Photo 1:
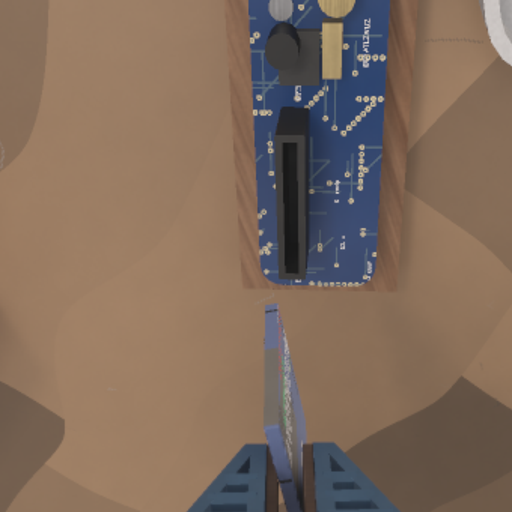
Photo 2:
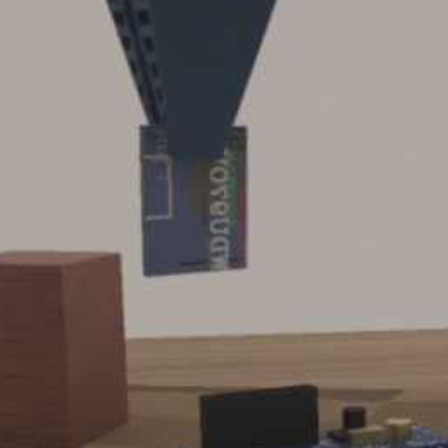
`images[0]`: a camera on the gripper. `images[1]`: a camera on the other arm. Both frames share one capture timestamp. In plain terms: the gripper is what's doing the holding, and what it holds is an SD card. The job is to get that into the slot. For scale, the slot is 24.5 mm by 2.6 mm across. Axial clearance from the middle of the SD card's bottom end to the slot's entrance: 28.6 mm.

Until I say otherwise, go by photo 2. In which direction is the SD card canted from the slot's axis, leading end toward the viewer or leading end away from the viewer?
away

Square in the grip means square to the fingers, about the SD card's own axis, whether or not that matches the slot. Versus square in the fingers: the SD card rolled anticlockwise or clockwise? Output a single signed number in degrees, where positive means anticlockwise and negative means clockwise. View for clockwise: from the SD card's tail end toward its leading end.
10

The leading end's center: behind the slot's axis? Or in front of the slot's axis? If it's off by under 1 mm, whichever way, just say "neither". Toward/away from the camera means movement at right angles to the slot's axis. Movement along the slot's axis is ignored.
in front

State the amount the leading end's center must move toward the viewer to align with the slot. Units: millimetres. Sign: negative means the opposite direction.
-5

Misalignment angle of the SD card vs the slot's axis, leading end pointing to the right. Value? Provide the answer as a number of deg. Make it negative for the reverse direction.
-1

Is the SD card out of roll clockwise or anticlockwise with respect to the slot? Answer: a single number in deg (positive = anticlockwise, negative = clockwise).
10

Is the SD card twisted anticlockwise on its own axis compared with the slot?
yes

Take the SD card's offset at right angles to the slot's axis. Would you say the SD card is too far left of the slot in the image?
Yes

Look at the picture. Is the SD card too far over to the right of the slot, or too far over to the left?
left
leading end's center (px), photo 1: (286, 365)
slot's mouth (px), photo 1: (290, 211)
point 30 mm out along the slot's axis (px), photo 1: (277, 295)
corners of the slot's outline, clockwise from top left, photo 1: (282, 142), (297, 142), (298, 273), (285, 273)
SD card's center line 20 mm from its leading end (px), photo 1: (288, 440)
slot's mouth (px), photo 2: (259, 391)
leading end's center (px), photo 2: (196, 272)
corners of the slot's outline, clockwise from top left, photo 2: (205, 395), (307, 385), (311, 387), (209, 398)
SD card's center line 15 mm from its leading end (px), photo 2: (195, 204)
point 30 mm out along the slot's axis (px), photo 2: (255, 262)
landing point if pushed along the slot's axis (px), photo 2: (201, 398)
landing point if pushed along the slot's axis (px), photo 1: (297, 281)
